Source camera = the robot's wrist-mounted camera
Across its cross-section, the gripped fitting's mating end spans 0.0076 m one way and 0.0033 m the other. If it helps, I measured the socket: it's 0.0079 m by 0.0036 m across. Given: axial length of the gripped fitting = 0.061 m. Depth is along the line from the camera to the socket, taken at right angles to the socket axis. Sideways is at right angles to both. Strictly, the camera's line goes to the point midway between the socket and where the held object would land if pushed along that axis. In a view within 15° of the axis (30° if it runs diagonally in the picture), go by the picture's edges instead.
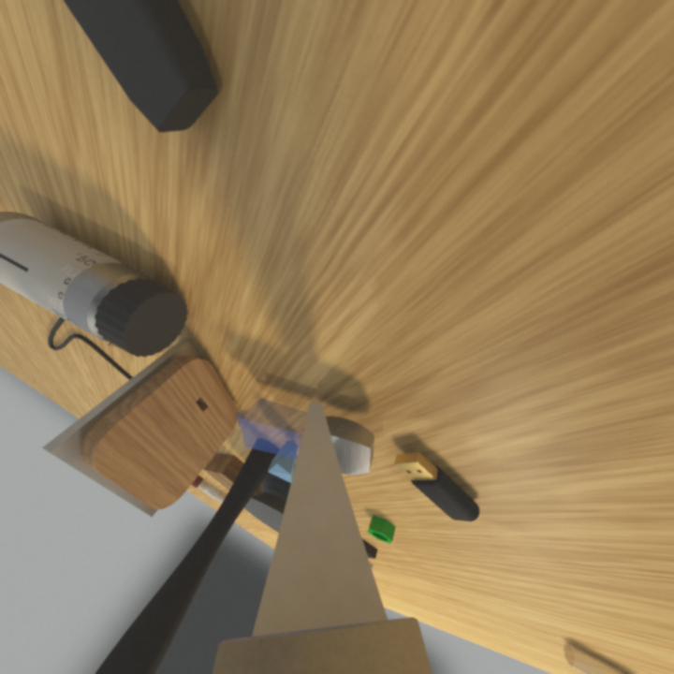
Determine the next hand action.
Swing the gripped fitting's tail end 4° down in the image, pivoting on its leading end. Turn it 18° counterclockwise, as seen from its tail end. Then slide it straight in.
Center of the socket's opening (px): (202, 404)
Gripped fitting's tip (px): (239, 418)
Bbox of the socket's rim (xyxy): [196, 396, 208, 412]
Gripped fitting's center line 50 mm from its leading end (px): (345, 446)
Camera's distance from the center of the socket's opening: 14.7 cm
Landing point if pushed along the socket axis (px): (202, 404)
